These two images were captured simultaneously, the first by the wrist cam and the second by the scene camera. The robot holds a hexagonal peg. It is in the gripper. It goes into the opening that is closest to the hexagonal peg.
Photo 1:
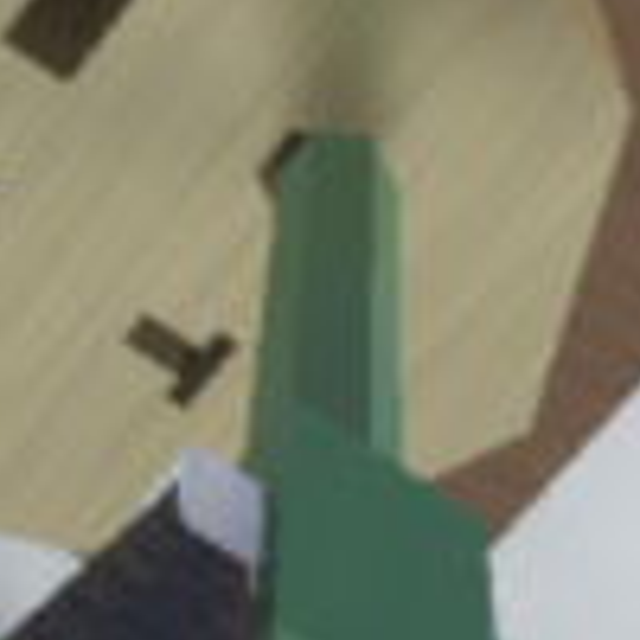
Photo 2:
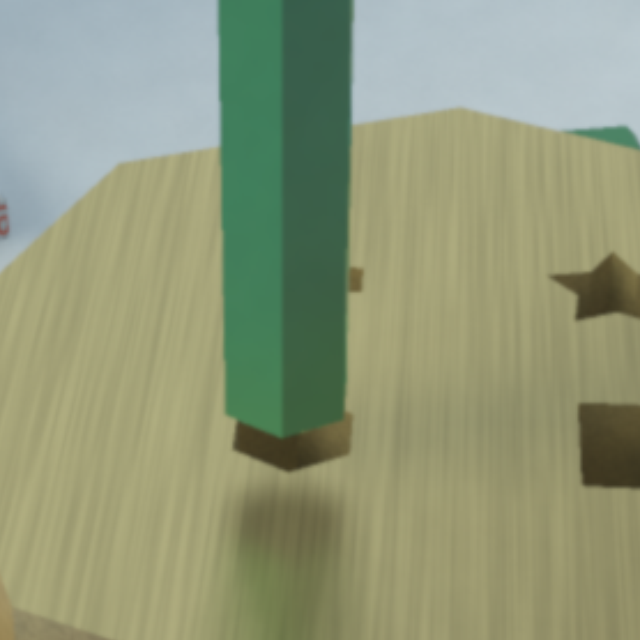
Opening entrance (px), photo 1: (313, 179)
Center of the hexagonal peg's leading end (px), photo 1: (338, 179)
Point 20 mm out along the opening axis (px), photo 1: (304, 288)
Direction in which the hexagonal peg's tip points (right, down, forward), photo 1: [0.00, -0.32, 0.95]
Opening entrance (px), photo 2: (293, 431)
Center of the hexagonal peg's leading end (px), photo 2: (286, 399)
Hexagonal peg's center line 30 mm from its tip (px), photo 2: (286, 59)
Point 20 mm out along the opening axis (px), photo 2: (293, 221)
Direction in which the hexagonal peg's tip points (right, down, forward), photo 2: [-0.02, 0.80, 0.59]
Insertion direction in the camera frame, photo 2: [-0.02, 0.80, 0.59]
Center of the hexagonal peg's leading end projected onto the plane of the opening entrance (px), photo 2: (286, 460)
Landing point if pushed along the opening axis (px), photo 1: (340, 150)
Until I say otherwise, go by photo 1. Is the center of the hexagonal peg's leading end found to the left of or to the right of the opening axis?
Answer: Right
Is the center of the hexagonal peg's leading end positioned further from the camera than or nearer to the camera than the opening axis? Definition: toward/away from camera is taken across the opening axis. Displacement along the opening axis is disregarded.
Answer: Nearer
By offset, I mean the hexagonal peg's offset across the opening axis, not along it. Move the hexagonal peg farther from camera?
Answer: Yes
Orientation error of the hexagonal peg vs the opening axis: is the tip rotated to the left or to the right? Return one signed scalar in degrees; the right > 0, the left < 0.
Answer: 0
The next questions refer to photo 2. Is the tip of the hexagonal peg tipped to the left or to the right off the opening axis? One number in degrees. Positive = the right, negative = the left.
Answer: 0
